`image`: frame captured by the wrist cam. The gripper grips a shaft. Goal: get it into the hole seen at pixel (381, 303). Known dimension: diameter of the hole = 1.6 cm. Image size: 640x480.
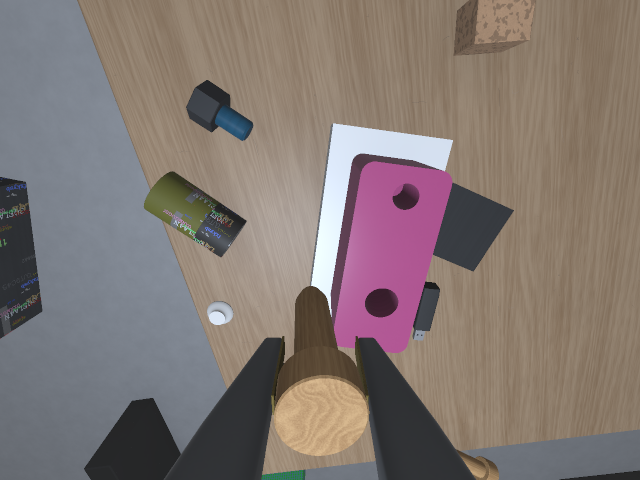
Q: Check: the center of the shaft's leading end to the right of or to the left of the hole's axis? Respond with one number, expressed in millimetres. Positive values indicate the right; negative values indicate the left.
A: -32.7

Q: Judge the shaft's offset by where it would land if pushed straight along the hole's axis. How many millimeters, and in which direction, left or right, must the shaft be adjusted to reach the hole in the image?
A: 32.7 mm, right

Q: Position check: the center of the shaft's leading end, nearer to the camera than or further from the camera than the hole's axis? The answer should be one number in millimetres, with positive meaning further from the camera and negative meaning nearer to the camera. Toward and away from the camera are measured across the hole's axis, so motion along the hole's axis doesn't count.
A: -8.8

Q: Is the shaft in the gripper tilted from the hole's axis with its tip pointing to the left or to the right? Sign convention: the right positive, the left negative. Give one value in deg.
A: -5

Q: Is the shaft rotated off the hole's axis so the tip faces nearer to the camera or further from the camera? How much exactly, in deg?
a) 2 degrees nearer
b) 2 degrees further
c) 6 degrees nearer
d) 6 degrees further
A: d

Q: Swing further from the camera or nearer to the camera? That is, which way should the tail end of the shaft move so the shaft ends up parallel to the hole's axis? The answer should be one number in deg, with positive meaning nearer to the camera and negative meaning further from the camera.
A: -6

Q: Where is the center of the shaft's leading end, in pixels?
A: [310, 296]

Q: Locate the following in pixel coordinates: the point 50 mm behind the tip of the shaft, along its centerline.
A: [316, 361]

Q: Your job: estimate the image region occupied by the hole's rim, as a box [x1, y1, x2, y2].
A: [364, 288, 398, 317]

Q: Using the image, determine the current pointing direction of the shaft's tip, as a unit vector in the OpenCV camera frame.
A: [-0.07, -0.23, 0.97]

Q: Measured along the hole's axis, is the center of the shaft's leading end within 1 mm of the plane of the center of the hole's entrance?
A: yes

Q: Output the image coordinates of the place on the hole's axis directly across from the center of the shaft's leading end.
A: [381, 304]

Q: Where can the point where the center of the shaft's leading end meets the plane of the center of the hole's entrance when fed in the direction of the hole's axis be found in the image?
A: [310, 295]
